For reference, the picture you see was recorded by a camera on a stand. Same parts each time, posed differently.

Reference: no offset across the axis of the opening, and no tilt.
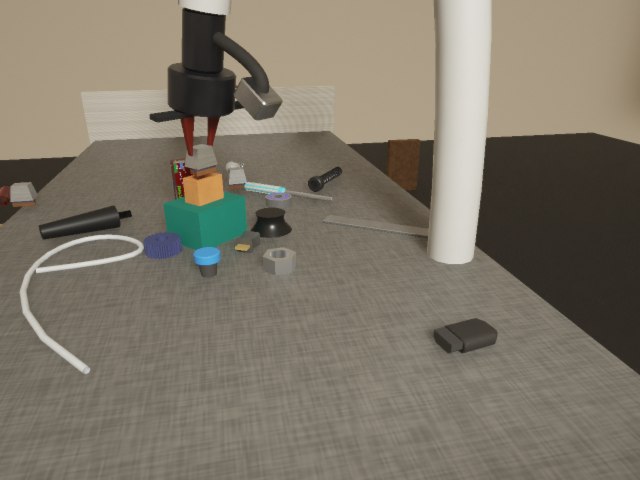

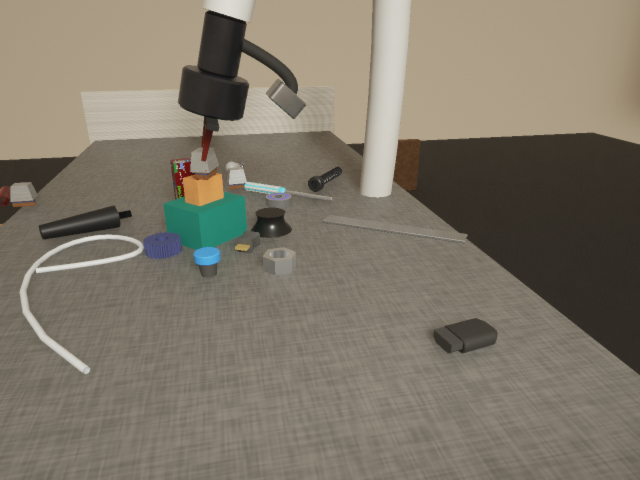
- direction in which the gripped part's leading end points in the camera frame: [0.02, 0.90, 0.43]
